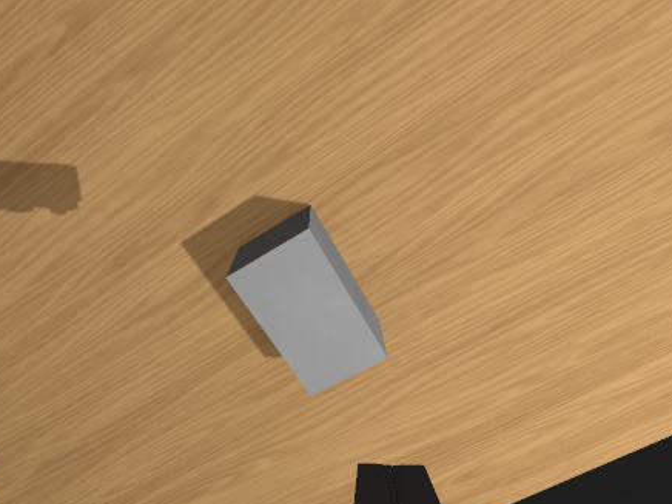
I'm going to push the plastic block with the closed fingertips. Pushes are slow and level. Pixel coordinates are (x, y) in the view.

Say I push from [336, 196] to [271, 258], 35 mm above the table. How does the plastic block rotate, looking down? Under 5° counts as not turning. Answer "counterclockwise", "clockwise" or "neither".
counterclockwise
